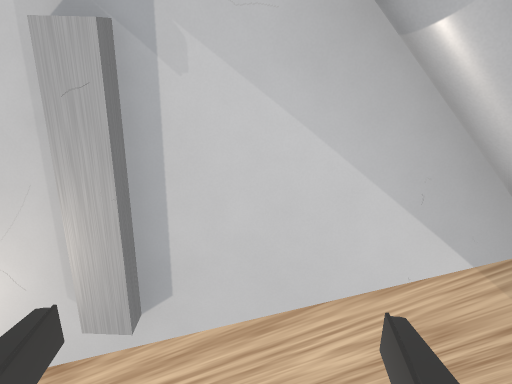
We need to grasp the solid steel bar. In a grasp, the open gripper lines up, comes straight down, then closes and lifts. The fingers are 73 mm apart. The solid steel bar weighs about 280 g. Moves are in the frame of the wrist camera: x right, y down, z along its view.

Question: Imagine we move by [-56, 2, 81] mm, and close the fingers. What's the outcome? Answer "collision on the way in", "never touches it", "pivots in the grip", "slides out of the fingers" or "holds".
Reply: holds
